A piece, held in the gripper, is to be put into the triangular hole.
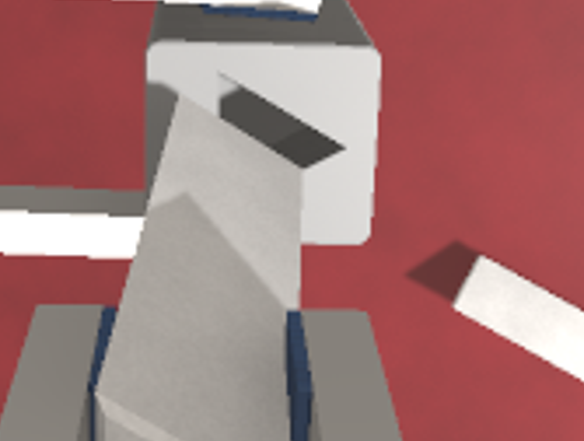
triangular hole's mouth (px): (260, 145)
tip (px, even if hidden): (219, 160)
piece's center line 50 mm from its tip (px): (193, 312)
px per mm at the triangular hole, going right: 6.1
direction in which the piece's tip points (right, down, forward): [0.13, -0.48, 0.87]
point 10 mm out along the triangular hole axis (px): (263, 164)
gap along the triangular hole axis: 1.7 mm
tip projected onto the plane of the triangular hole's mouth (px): (219, 157)
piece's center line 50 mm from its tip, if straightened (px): (222, 280)
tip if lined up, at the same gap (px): (261, 148)
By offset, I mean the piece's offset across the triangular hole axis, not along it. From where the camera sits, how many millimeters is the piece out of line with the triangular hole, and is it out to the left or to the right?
6.9 mm, to the left
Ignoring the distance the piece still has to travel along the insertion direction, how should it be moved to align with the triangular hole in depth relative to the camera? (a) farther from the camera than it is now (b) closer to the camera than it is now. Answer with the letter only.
b
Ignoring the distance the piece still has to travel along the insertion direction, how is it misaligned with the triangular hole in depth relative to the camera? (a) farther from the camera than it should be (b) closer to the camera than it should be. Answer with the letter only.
a
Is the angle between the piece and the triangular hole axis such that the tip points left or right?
right
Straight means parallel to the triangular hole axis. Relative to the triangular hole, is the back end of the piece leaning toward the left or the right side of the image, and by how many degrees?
Toward the left side, 5 degrees
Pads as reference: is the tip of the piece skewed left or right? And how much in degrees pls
right, 4 degrees
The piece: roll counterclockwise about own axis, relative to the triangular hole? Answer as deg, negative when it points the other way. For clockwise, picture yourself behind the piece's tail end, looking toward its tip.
-1
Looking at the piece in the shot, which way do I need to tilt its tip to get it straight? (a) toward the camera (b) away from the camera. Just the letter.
b
